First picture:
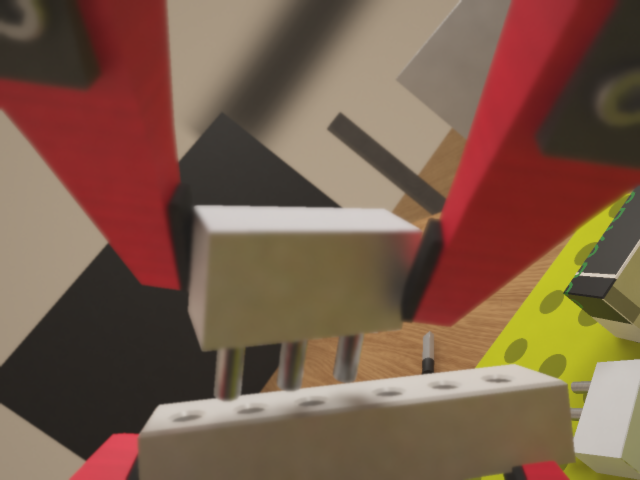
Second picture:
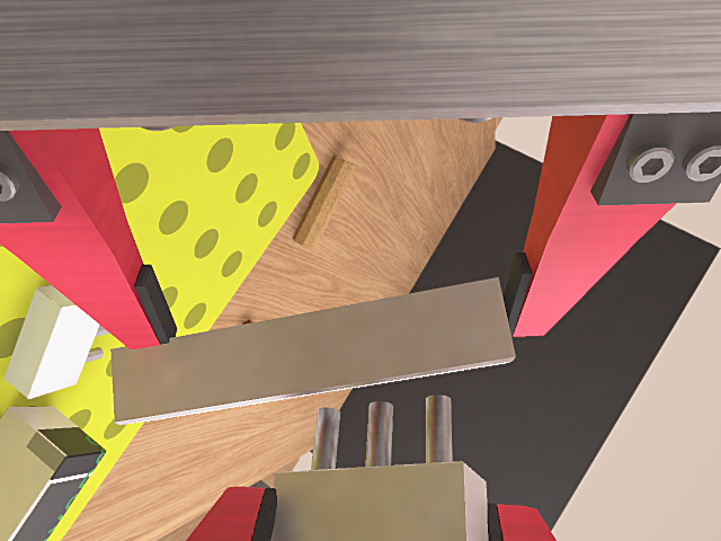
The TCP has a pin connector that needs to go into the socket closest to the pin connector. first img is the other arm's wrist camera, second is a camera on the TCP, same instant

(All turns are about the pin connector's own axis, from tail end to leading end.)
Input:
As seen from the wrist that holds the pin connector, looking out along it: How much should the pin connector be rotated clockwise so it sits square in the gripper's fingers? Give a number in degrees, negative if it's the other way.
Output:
26

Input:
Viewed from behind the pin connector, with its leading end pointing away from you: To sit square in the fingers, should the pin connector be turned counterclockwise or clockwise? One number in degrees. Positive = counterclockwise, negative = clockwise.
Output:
-26

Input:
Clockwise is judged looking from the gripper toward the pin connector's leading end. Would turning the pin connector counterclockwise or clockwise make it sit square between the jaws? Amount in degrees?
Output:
26° clockwise

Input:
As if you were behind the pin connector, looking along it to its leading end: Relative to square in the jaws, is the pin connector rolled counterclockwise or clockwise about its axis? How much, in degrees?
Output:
26° counterclockwise
